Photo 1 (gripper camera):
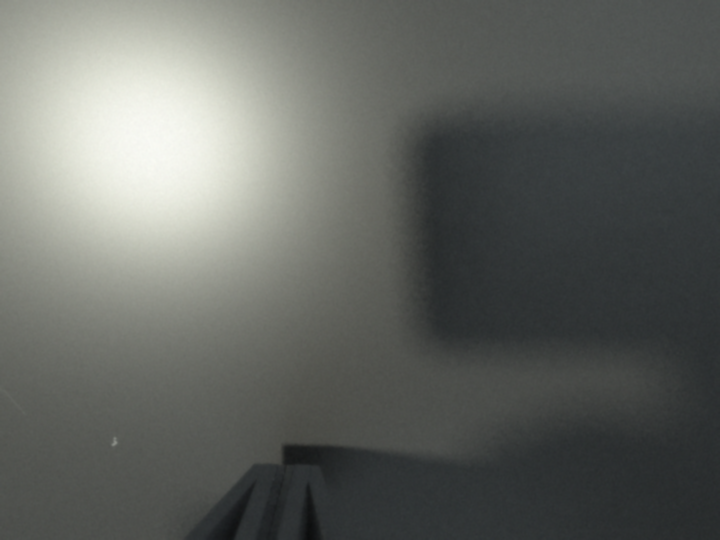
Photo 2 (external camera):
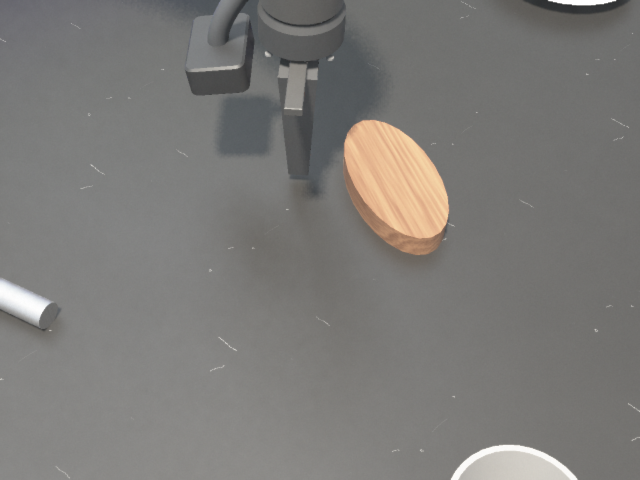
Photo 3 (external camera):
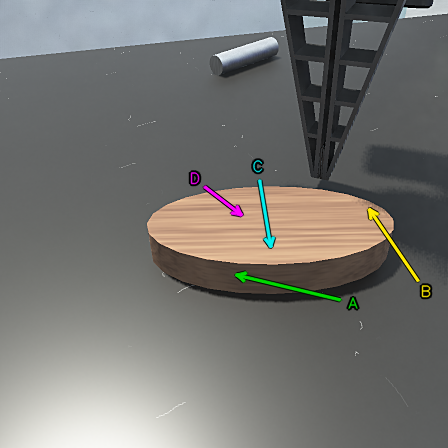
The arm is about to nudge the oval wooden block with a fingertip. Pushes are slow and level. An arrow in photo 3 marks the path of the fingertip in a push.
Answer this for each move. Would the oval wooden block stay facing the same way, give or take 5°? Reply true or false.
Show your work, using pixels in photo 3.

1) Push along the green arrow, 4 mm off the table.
Center of mass: [268, 235]
Path: [339, 299] to [237, 275]
Looking along the push, its line passes 28 mm left of the center of mass.
Pushing on the left turns it clockwise.
Answer: false
